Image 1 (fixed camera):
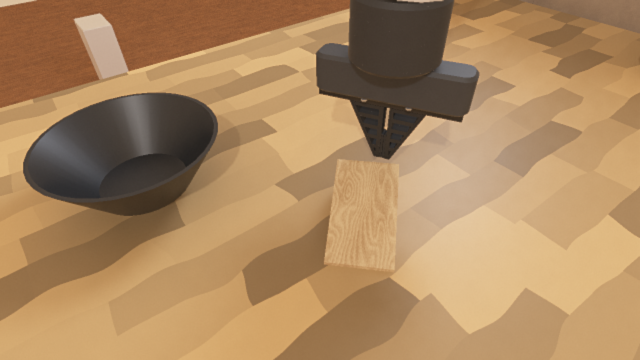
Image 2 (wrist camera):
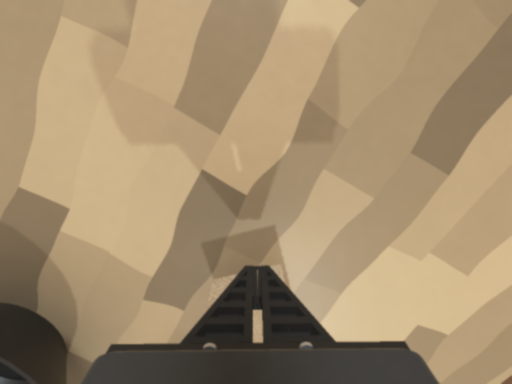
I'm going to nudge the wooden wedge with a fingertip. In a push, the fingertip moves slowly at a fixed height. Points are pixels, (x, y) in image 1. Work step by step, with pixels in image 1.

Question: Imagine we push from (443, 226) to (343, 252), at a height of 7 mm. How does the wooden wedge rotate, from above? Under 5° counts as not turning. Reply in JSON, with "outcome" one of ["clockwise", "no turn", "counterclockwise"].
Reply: Center of mass: (364, 205)
Looking along the push, its line passes 36 mm left of the center of mass.
Pushing on the left turns it clockwise.
Answer: {"outcome": "clockwise"}
